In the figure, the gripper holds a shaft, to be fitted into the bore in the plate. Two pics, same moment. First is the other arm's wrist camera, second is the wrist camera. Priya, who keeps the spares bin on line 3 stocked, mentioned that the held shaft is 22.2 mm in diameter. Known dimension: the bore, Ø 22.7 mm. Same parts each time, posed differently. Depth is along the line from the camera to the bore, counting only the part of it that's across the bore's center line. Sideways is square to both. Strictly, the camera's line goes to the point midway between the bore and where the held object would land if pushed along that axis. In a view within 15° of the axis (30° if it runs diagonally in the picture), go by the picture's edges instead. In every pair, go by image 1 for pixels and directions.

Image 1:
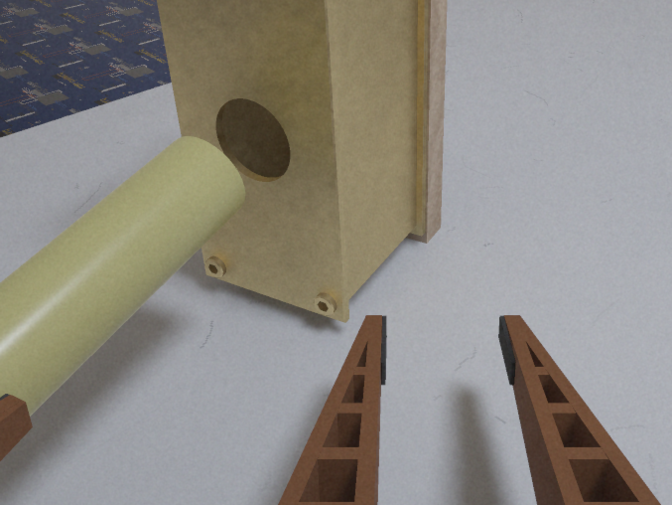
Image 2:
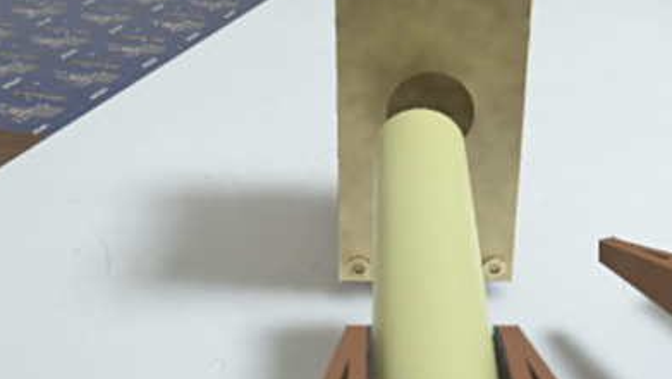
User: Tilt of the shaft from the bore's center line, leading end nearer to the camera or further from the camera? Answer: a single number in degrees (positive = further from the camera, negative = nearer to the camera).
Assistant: -5

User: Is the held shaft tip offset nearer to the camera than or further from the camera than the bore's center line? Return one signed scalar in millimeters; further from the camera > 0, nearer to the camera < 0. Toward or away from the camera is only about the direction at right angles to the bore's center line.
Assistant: +4.9

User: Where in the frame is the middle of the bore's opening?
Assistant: (252, 141)

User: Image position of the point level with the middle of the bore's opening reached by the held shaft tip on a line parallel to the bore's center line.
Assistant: (243, 151)

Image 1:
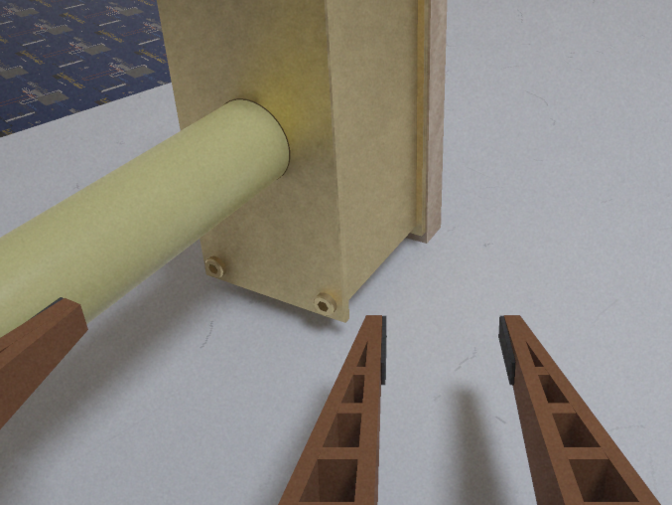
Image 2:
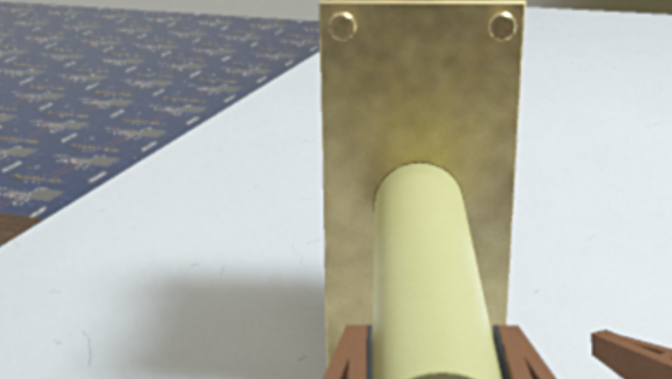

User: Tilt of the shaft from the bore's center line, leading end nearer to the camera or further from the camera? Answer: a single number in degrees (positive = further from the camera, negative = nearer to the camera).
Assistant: 0

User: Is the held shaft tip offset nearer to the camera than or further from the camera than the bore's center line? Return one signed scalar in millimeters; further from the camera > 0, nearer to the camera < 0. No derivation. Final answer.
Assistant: -0.1

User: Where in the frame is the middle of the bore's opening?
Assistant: (252, 141)

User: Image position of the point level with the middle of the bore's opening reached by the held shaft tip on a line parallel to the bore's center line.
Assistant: (252, 141)

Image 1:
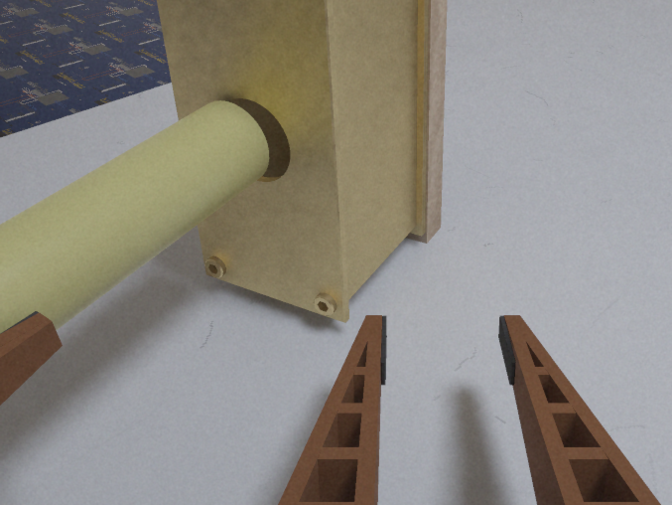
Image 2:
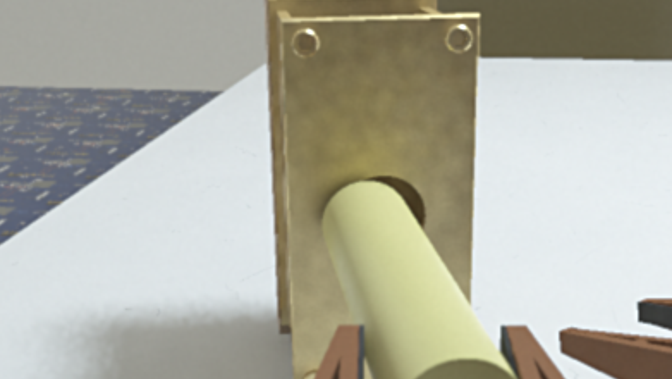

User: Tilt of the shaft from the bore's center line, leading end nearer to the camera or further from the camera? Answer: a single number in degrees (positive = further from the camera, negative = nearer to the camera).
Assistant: 0

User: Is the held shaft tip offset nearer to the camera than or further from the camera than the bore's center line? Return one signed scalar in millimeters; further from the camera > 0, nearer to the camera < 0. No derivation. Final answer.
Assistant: +4.0

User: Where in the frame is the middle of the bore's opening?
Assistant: (252, 141)

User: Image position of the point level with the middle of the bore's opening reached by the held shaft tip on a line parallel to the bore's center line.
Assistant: (237, 139)

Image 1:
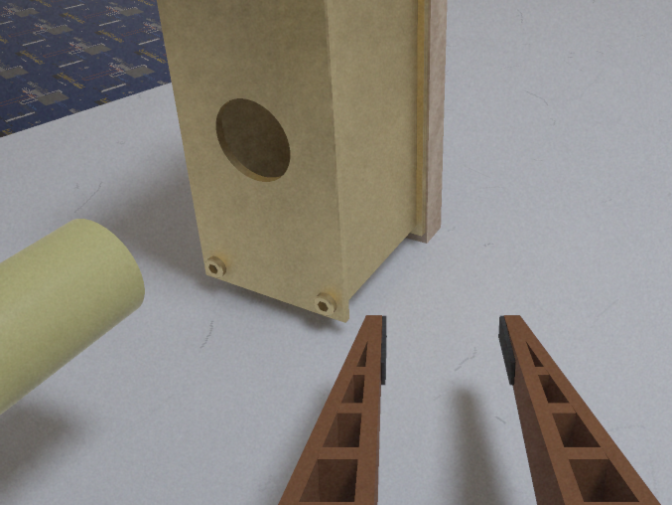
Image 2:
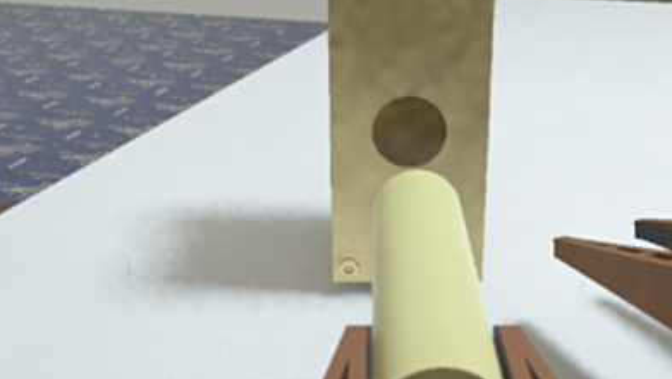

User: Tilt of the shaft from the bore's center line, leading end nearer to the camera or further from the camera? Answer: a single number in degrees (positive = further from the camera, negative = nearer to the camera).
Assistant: +1

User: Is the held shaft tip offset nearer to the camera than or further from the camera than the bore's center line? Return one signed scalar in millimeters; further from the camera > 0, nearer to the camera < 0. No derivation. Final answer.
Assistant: +2.8

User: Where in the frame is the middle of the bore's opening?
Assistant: (252, 141)

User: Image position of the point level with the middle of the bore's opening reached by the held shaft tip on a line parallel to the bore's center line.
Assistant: (255, 158)
